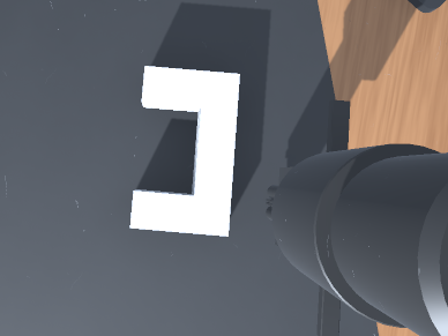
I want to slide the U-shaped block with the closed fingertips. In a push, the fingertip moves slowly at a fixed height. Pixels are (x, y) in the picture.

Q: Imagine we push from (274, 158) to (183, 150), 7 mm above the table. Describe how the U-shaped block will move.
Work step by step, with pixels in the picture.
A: In the picture, it goes mostly left.
The center of mass is at (194, 151).
The push's line passes through the center of mass.
Pushing left, through the center of mass, slides it with almost no turn.
Answer: It slides along with almost no turn.
